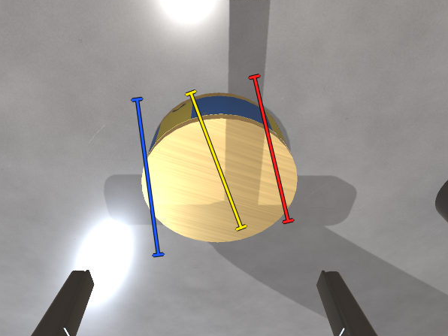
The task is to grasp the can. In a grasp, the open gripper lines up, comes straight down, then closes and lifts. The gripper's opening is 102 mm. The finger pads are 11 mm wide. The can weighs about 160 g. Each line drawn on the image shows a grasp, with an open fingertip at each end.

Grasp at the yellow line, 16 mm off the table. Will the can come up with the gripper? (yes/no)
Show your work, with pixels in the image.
Open fingertips: (190, 93) and (241, 227)
Way in: clear.
The fingers overlap it by 19 mm from their tips.
Width at the pads: 84 mm
Once gripped, the pads press on it head-on.
Weight: about 160 g
Center of mass: (218, 171), 1 mm horizontally from the middle of where it's gripped
The pads can hold that.
Answer: yes
